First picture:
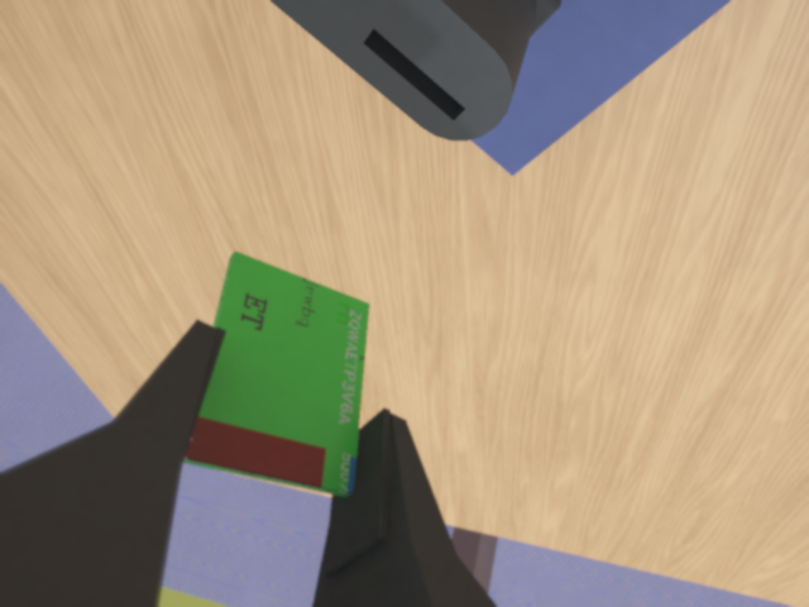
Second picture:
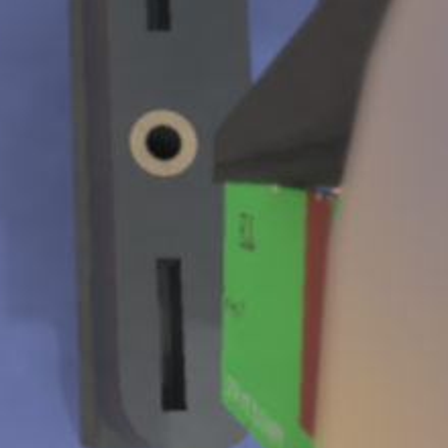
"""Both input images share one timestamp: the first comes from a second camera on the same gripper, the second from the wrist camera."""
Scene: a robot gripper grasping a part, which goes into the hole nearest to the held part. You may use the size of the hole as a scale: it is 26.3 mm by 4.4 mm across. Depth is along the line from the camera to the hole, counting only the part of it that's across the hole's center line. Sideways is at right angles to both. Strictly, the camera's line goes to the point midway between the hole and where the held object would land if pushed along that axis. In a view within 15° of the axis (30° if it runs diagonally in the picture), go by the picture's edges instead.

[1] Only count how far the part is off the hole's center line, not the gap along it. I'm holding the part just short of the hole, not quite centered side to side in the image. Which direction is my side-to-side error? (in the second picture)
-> Leftward.

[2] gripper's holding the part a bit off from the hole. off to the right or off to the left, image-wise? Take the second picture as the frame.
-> to the left

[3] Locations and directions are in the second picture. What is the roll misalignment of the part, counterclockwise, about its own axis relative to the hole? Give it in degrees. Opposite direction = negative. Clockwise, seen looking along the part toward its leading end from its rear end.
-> 0

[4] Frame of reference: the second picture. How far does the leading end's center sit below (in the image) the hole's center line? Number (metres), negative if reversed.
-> 0.0002

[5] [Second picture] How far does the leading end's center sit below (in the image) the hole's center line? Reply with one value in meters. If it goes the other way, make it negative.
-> 0.0002

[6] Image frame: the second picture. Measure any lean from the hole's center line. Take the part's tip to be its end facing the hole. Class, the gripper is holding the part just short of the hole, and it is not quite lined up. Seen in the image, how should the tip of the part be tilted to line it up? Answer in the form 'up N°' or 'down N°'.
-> down 16°
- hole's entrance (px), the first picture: (415, 76)
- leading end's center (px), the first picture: (303, 280)
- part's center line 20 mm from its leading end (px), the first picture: (285, 395)
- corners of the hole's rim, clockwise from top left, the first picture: (373, 28), (465, 108), (453, 121), (362, 43)
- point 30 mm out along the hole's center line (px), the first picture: (375, 153)
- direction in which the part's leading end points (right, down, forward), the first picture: [0.04, -0.85, 0.53]
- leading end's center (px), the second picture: (232, 291)
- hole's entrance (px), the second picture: (171, 333)
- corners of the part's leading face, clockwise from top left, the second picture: (225, 178), (244, 178), (239, 399), (221, 400)
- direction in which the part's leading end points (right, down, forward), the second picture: [-0.18, -0.15, 0.97]
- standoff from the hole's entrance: 0.0615 m
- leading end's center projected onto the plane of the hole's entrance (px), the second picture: (146, 335)
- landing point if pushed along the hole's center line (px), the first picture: (404, 89)

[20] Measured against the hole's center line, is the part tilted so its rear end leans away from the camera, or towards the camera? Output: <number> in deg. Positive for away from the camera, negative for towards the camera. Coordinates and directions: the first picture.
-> 3

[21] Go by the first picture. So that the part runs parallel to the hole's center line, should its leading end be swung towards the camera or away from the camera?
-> away
